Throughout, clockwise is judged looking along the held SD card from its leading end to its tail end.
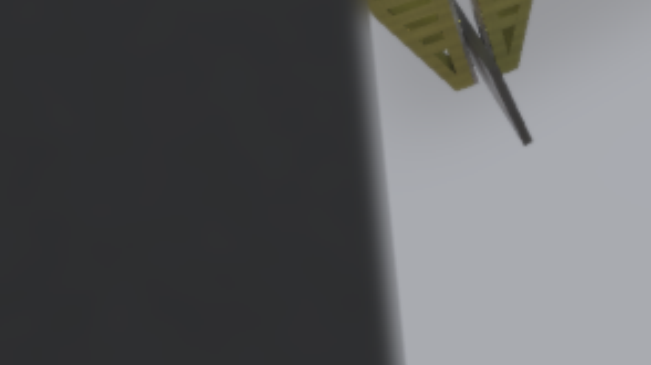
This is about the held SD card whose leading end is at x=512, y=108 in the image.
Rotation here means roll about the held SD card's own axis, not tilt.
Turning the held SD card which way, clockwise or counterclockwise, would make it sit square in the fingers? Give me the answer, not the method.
clockwise
